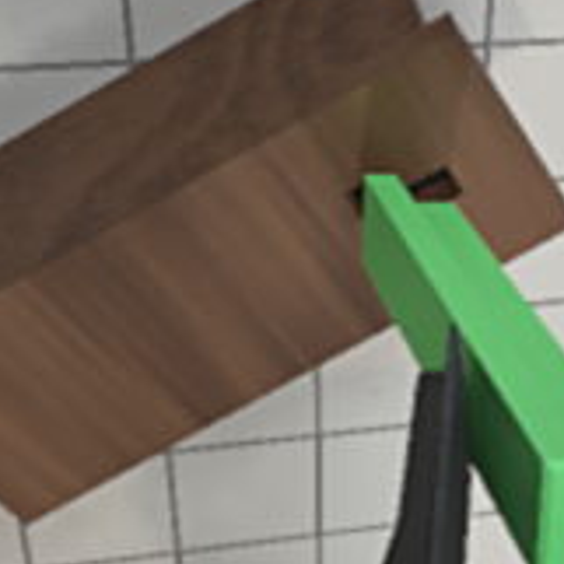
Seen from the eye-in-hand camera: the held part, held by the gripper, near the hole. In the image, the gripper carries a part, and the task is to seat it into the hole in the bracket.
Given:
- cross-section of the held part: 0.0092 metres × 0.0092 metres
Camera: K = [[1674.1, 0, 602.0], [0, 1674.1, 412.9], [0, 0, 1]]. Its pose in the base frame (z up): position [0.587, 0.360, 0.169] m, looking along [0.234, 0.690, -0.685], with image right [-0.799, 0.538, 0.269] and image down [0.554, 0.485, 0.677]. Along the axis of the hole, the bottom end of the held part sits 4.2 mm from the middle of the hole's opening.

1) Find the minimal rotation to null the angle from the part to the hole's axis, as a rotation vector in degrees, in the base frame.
[-14, 13, 0]
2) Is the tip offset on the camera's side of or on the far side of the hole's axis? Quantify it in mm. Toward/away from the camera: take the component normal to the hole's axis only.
Camera's side, 1.8 mm
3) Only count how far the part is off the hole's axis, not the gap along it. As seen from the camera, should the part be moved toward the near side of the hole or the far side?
far
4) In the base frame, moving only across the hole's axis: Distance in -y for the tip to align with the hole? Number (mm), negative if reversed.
-2.0
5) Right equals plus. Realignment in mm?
0.9 mm
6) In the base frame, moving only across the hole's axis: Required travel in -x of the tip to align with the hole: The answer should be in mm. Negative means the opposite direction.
0.0
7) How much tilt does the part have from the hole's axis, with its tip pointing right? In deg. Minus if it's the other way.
-6
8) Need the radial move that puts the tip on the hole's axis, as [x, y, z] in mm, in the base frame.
[0.0, 2.0, 0.0]
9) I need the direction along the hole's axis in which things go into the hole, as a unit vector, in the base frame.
[0.00, 0.00, -1.00]
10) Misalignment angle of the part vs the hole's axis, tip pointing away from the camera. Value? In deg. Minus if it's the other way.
18
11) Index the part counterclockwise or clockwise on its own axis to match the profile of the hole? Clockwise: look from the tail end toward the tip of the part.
Counterclockwise
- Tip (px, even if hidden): x=407, y=216
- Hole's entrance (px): x=412, y=203
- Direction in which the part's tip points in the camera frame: [-0.30, -0.41, 0.86]
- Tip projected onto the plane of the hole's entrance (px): x=399, y=192
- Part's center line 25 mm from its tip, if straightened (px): x=459, y=379
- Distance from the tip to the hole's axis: 2.0 mm
